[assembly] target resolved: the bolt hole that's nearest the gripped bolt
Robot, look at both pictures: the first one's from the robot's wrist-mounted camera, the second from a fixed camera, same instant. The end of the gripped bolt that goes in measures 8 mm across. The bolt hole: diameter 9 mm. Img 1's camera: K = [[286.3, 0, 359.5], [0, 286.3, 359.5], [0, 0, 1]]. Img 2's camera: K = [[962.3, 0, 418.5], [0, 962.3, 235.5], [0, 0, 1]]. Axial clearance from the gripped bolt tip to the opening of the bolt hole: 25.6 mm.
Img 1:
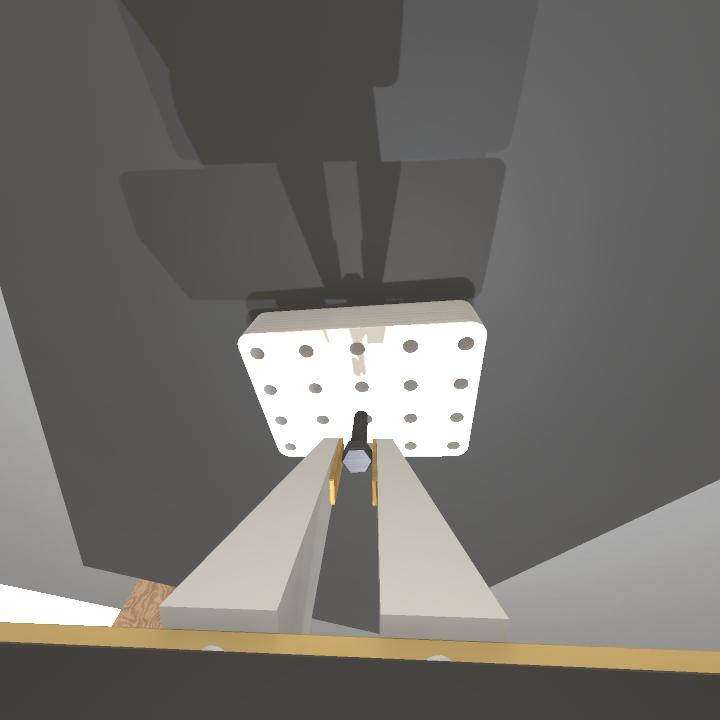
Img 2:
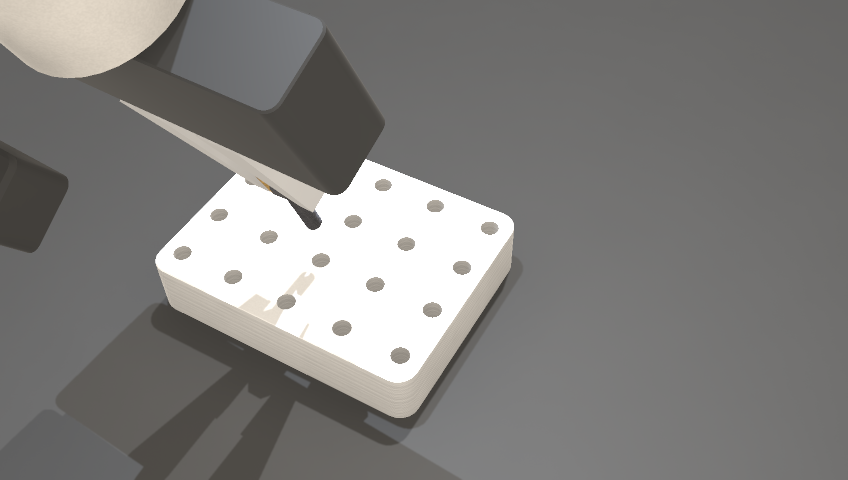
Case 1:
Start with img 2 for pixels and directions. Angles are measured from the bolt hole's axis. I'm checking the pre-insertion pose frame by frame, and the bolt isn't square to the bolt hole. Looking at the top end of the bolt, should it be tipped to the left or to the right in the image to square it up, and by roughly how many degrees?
To the right, about 14.2°
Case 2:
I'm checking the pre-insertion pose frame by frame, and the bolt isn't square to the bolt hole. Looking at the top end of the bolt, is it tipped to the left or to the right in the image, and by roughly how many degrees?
To the left, about 14.2°
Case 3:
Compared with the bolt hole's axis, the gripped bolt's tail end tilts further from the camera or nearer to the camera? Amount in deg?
nearer, 12.4 degrees
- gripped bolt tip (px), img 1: (361, 416)
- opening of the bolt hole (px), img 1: (362, 387)
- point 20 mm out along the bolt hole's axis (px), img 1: (359, 408)
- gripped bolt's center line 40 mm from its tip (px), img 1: (357, 458)
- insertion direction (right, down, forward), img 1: [0.07, -0.56, 0.82]
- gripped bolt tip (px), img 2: (314, 222)
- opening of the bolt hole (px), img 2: (320, 260)
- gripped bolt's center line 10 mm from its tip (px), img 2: (307, 213)
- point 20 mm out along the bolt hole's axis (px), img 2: (316, 232)
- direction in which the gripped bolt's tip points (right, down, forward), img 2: [0.22, 0.44, 0.87]
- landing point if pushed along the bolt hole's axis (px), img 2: (319, 258)
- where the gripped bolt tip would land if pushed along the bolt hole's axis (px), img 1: (363, 387)
